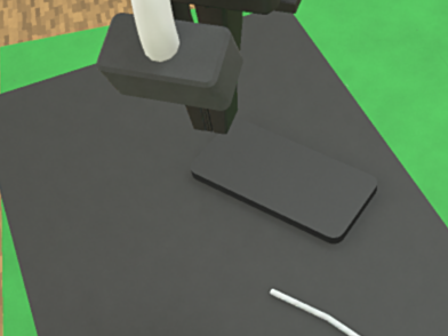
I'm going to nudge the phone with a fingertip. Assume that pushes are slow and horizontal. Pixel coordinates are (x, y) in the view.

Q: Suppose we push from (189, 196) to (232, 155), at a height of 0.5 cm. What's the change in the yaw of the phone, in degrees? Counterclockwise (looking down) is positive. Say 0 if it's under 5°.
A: -26
